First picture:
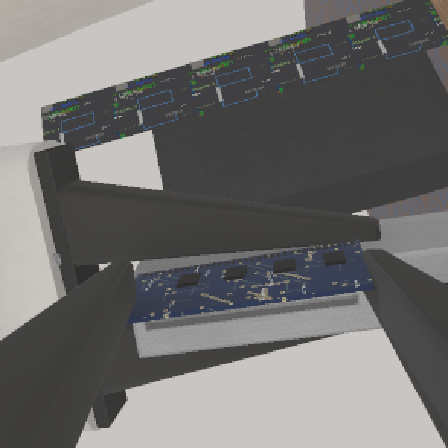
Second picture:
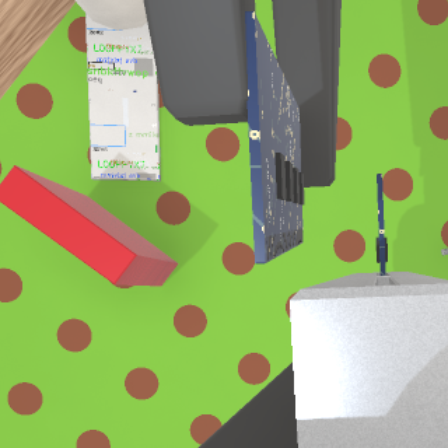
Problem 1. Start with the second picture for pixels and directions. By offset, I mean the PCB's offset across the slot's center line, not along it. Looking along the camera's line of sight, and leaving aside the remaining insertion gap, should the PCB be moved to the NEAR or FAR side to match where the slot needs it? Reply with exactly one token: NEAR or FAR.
NEAR
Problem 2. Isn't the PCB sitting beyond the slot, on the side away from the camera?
Yes
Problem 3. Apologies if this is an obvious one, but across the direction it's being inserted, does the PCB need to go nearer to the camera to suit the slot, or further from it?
nearer
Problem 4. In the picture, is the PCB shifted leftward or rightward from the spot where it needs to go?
It's shifted leftward.
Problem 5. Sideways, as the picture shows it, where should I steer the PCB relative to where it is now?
Further right
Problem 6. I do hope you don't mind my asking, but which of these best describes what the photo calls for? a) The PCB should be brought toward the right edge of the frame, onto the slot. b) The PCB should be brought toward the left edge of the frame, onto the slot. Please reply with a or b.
a
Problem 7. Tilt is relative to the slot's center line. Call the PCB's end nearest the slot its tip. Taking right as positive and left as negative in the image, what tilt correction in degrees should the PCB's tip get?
2°
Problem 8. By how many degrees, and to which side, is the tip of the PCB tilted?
2° to the left
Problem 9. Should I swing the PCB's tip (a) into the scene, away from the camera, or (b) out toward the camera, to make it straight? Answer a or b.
b
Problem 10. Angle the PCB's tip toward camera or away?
toward
